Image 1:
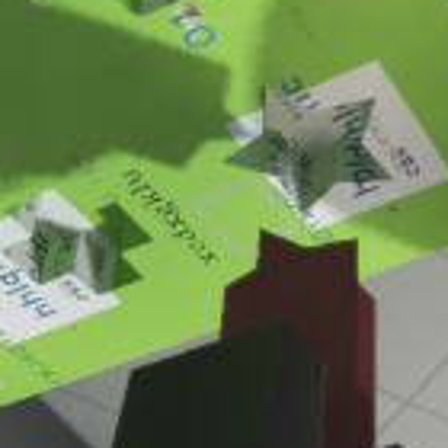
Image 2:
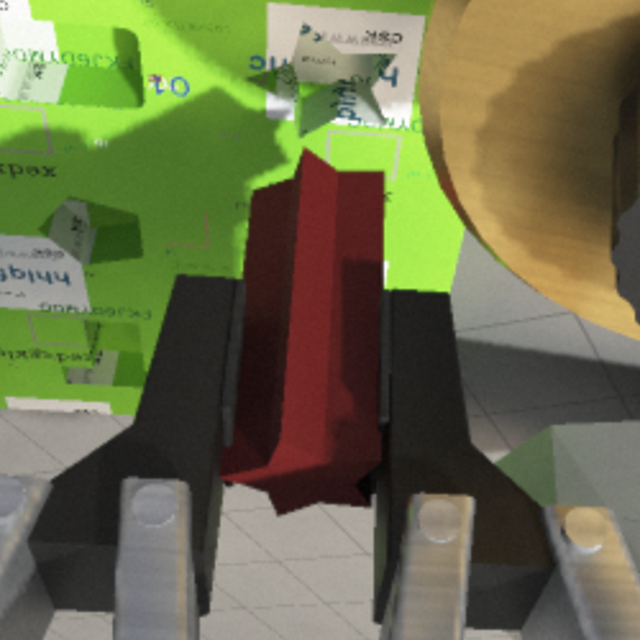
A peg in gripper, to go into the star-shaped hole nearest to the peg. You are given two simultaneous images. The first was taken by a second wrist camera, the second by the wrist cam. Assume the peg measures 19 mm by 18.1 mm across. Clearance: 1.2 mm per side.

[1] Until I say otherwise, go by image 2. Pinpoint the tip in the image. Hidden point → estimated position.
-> (323, 195)
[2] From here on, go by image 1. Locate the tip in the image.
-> (303, 277)
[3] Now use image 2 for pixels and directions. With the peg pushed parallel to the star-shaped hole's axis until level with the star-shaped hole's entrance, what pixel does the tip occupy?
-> (330, 89)
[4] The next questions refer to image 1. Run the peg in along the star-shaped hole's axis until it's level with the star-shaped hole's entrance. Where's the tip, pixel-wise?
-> (309, 155)
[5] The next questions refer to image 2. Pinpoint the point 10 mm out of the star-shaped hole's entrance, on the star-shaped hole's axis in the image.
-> (323, 132)
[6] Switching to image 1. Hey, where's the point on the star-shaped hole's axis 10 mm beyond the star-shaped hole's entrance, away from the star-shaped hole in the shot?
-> (308, 203)
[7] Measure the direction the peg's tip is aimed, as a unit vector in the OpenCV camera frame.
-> [0.00, -0.79, 0.62]
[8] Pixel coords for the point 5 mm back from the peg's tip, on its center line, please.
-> (301, 308)
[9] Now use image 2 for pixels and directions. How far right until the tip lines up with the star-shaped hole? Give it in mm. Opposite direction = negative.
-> -0.7
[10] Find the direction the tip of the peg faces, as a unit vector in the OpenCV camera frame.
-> [0.01, -0.78, 0.62]
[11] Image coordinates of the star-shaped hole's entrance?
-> (326, 85)
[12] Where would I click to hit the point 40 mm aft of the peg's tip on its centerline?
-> (308, 450)
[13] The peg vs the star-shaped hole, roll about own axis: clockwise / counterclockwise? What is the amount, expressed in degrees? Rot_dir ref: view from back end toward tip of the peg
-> 0°
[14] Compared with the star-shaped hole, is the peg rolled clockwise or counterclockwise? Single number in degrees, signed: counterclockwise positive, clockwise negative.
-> 0
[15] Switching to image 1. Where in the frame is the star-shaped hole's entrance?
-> (310, 150)
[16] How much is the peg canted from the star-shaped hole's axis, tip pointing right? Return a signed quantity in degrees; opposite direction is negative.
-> 0
